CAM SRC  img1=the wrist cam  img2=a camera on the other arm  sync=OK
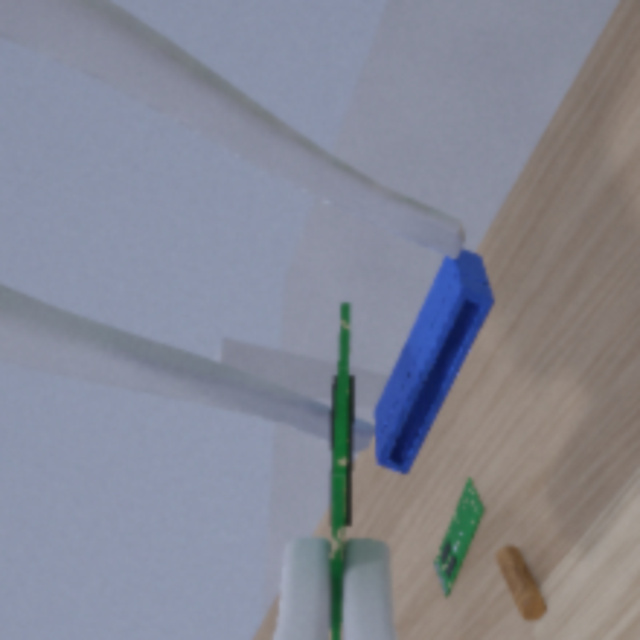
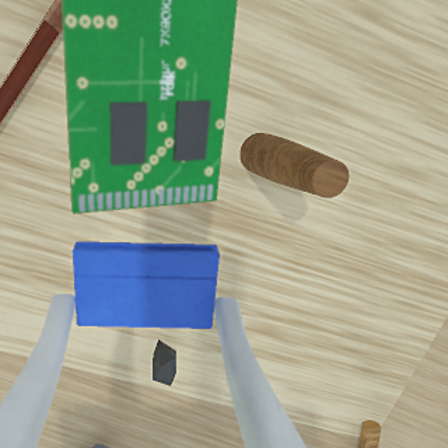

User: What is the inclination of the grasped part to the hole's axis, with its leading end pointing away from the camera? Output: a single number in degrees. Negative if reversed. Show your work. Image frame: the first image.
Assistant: If it were straight, the grasped part would be seen about 26° from end-on
It's seen about 27° from end-on
Its tail end leans 27 - 26 = 1° further from the camera, so its leading end points nearer to the camera
Answer: -1
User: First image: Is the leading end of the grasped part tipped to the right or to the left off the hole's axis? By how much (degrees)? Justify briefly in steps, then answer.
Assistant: Leading end at [344, 395]
50 mm back along its center line: [337, 563]
If it were straight, that would be at [342, 561]
The difference has a component of 4.4 px to the left
At about 7.34 px/mm, that's 4.4 / 7.34 = 0.6 mm
Its tail end leans asin(0.6 / 50) = 1° that way, so its leading end points to the right
Answer: right, 1°
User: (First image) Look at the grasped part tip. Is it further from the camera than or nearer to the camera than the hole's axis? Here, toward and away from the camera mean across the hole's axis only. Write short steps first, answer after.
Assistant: The first image: leading end at [344, 395], hole at [432, 387]
The second image: leading end at [147, 206], hole at [146, 247]
Let g be the gap along the axis, d the offset away from the first image's camera, and s the offset to the right in the first image
s ≈ -16.1 mm
In the first image it looks -1.0 mm out along the axis: 0.44 g + 0.89 d + 0.08 s = -1.0
In the second image it looks 9.0 mm out along the axis: 0.93 g + 0.17 d + 0.34 s = 9.0
Solving: g = 17.0 mm, d = -8.1 mm
Answer: nearer
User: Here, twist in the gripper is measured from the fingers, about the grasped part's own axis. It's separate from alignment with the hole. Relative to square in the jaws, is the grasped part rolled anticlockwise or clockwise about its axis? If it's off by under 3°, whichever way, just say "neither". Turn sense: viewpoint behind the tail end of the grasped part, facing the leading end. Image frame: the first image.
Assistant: neither
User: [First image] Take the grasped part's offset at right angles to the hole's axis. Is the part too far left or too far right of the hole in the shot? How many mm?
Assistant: Left, 16.1 mm
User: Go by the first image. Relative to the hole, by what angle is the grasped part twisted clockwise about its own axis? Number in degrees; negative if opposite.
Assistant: -21
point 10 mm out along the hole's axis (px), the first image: [435, 411]
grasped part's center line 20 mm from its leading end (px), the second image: [150, 110]
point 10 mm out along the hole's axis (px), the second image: [146, 211]
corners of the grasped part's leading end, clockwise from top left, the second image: [71, 211], [213, 199], [216, 201], [73, 214]
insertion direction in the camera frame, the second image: [-0.02, 0.86, 0.50]
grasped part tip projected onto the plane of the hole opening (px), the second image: [145, 275]
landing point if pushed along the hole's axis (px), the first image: [344, 354]
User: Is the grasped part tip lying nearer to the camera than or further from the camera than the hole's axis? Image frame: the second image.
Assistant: nearer
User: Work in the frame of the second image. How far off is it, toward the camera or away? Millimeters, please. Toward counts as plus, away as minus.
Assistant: +18.0 mm
